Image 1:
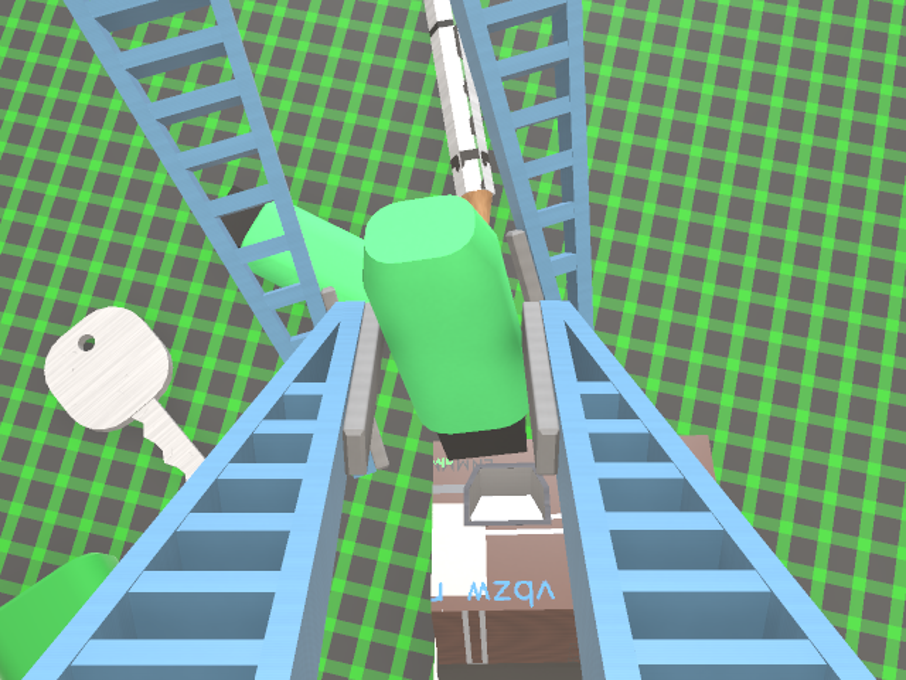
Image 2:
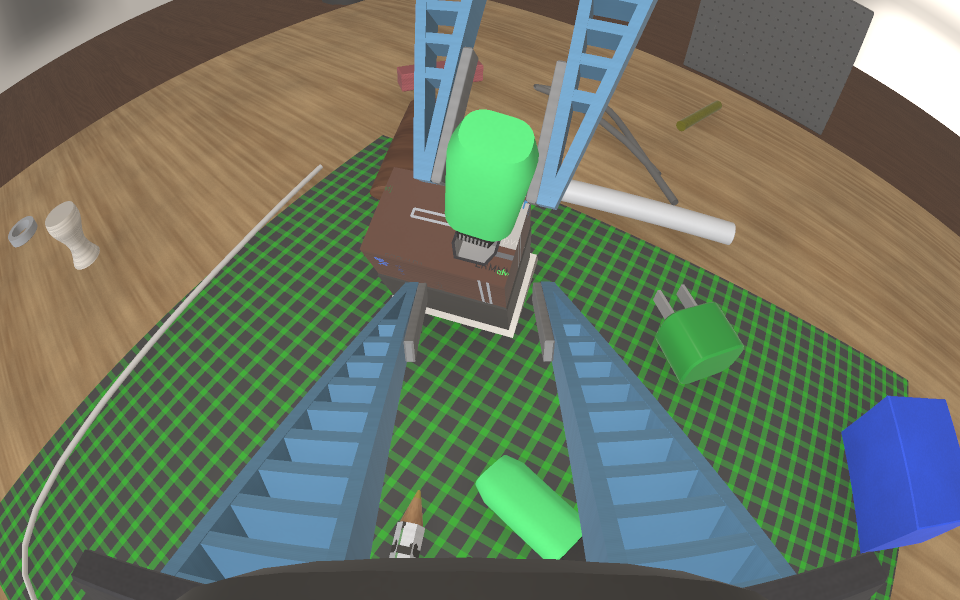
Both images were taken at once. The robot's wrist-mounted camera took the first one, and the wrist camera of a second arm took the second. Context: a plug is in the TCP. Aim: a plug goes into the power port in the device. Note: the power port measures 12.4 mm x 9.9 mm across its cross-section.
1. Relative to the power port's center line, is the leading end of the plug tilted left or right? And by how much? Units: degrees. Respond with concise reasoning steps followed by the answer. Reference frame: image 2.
Leading end at (478, 228)
30 mm back along its center line: (488, 175)
If it were straight, that would be at (467, 168)
The difference has a component of 19.7 px right
At about 4.72 px/mm, that's 19.7 / 4.72 = 4.2 mm
Its tail end leans asin(4.2 / 30) = 8° that way, so its leading end points left
So: 8 degrees left
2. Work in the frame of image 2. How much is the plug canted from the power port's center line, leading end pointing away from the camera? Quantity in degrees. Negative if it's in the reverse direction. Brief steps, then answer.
Leading end at (478, 228)
30 mm back along its center line: (488, 175)
If it were straight, that would be at (467, 168)
The difference has a component of 9.5 px closer to the camera
At about 3.95 px/mm, that's 9.5 / 3.95 = 2.4 mm
Its tail end leans asin(2.4 / 30) = 5° that way, so its leading end points farther from the camera
So: 5
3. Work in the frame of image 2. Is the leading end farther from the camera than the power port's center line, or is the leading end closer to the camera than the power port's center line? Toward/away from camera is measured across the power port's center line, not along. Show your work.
Image 2: leading end at (478, 228), power port at (475, 244)
Image 1: leading end at (487, 430), power port at (506, 493)
Let g be the gap along the axis, d the offset away from image 2's camera, and s the offset to the right in image 2
s ≈ 1.7 mm
In image 2 it looks 4.2 mm out along the axis: 0.4 g + 0.91 d - 0.01 s = 4.2
In image 1 it looks 9.7 mm out along the axis: 0.49 g - 0.77 d - 0.41 s = 9.7
Solving: g = 16.9 mm, d = -2.8 mm
So: Closer
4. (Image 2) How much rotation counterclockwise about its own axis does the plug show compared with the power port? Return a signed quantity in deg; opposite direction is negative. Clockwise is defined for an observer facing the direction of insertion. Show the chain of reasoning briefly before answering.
Across its leading end, its midline runs from (456, 221) to (499, 234)
Matched to the power port, that would run from (456, 221) to (499, 234)
So it's rolled about 0°
So: 0
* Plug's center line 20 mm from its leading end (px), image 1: (461, 353)
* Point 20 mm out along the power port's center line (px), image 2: (468, 215)
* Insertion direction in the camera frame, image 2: [0.07, 0.29, 0.95]
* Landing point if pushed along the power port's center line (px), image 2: (482, 252)
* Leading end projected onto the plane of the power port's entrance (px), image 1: (489, 485)
